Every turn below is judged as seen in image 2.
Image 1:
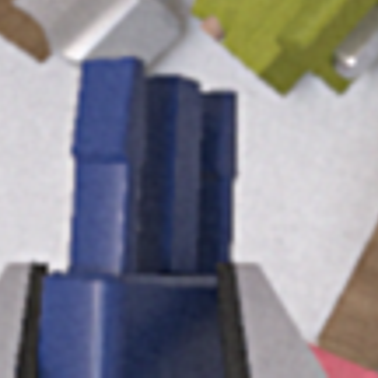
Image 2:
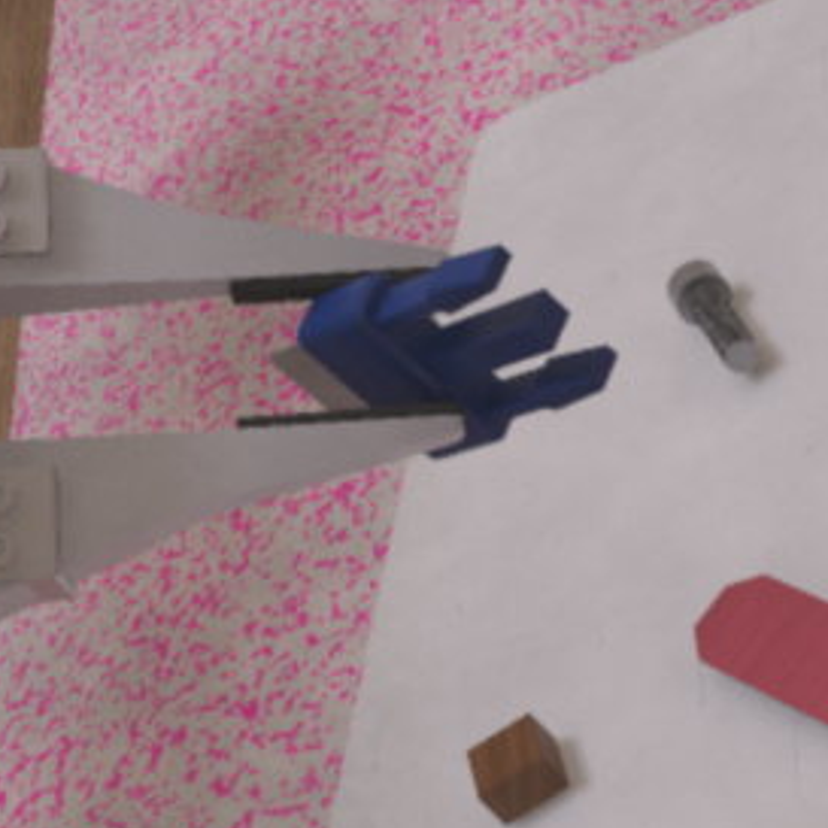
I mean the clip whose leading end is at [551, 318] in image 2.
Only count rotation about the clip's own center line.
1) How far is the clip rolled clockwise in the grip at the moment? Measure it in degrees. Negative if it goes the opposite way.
31
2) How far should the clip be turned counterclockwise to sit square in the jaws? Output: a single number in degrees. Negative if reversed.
31
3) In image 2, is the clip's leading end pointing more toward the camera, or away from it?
toward
